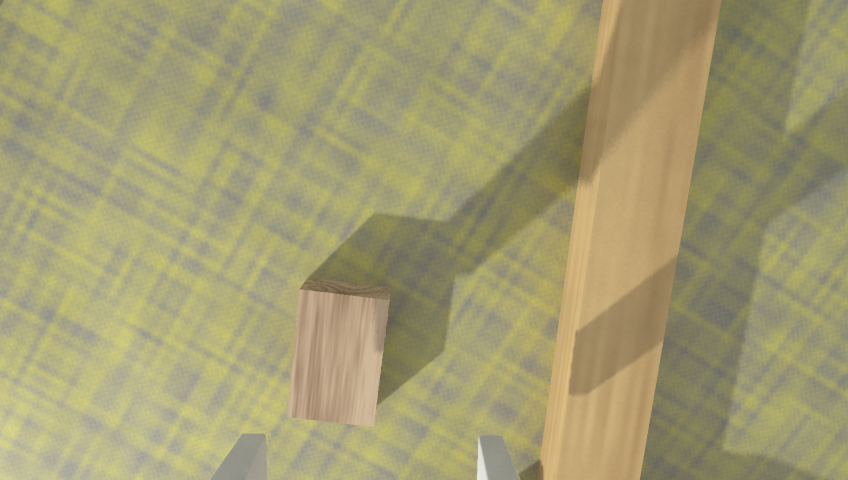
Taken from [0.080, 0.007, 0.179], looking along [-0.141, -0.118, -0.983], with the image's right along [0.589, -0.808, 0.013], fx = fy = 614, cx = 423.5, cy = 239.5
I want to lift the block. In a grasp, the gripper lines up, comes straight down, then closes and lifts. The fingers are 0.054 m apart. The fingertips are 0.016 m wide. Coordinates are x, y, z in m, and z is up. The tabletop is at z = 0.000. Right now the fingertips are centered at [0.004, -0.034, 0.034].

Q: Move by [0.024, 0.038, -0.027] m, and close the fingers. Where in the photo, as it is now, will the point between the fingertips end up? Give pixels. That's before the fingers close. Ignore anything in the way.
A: [320, 280]

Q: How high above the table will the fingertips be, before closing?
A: 0.007 m

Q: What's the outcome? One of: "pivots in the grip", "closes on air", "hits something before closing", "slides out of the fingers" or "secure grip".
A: secure grip
